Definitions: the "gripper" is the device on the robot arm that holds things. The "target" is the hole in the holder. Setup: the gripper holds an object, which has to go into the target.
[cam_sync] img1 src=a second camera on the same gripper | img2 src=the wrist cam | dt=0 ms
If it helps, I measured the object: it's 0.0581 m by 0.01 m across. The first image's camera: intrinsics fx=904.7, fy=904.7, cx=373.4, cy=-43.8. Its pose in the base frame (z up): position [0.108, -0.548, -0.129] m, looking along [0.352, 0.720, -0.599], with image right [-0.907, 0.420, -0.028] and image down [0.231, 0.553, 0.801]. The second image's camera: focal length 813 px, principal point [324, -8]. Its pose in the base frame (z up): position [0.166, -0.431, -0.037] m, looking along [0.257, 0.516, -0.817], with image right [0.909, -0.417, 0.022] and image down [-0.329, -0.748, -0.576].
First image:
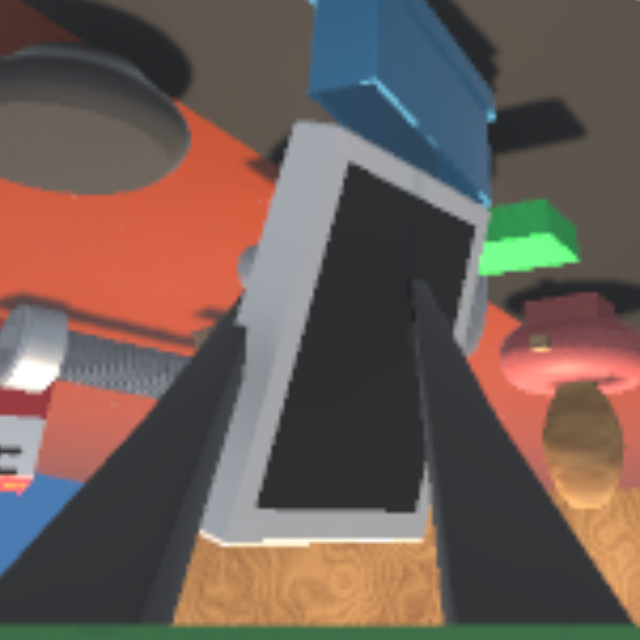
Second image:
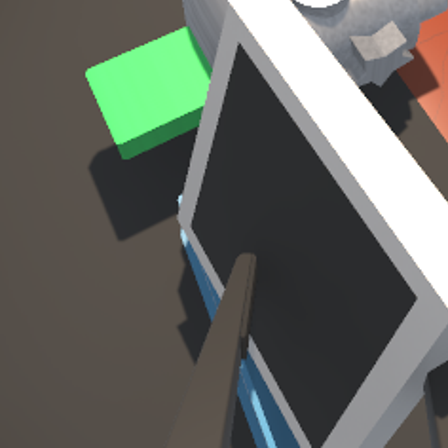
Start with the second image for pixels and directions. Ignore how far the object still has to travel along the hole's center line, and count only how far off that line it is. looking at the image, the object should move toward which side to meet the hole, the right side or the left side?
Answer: the left side
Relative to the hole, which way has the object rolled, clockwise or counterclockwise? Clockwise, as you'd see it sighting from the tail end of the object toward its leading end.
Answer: counterclockwise
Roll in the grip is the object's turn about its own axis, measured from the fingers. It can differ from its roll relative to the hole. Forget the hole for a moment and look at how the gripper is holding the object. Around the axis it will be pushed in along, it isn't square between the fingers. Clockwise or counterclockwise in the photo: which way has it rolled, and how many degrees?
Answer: counterclockwise, 34 degrees
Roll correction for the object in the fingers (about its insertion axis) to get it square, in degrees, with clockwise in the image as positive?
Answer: 34°
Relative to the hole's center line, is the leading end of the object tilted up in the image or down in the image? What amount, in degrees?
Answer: down, 14°
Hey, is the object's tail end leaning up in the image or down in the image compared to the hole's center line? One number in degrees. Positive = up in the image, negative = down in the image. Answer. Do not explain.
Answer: 14
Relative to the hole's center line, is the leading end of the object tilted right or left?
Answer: left
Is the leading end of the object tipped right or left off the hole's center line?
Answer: left
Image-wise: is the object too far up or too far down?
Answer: Too far down
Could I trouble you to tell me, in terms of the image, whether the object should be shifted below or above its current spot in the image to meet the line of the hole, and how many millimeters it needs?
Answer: Above, 3.2 mm
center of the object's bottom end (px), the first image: [403, 168]
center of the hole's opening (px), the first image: [409, 154]
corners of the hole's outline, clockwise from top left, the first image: [315, 94], [373, 82], [485, 203], [437, 210]
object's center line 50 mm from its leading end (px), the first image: [335, 447]
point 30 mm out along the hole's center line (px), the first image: [408, 308]
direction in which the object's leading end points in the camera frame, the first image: [0.25, -0.89, 0.37]
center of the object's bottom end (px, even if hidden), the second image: [265, 332]
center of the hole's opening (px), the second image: [260, 320]
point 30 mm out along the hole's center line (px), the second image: [253, 276]
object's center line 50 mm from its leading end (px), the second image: [331, 178]
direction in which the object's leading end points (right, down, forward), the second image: [-0.25, 0.74, 0.63]
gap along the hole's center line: 4.4 mm
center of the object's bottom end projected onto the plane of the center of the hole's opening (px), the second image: [266, 337]
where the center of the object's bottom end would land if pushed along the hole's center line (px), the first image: [403, 147]
